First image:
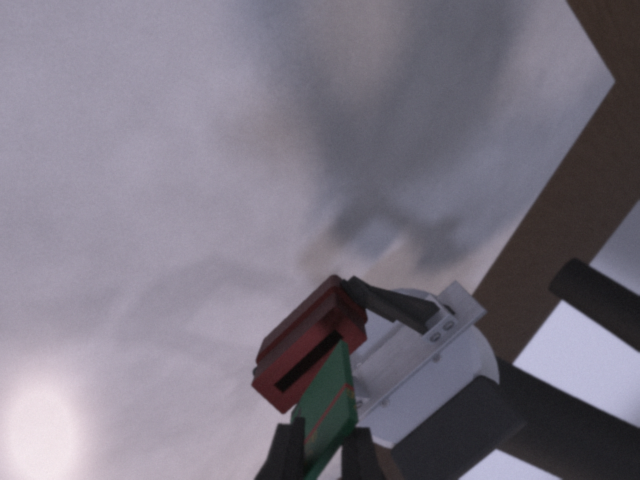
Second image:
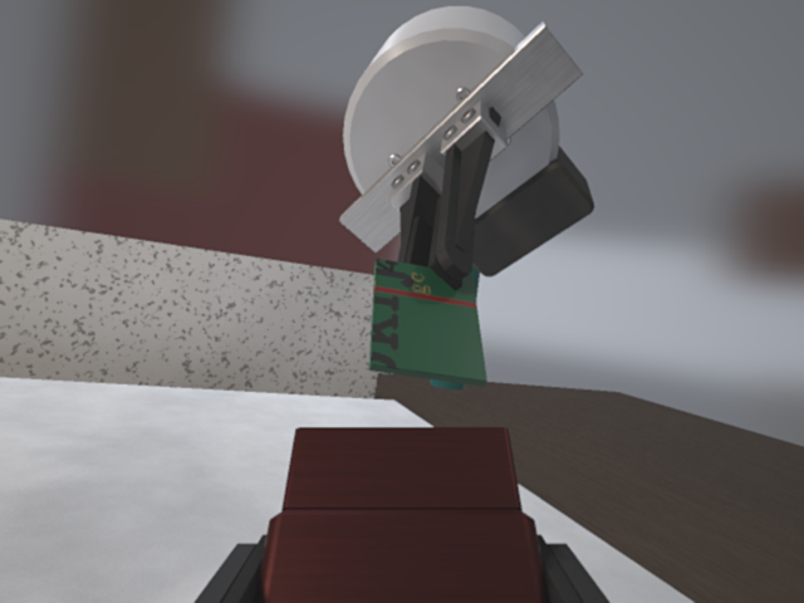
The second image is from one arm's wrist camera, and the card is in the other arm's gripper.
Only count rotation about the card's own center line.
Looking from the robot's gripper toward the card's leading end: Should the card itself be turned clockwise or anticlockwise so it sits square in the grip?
Anticlockwise
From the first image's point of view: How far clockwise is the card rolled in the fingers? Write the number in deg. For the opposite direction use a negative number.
31
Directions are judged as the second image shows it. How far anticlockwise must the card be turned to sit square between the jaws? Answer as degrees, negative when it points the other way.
-31
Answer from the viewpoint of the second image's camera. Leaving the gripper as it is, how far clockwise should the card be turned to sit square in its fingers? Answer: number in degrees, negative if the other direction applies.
31
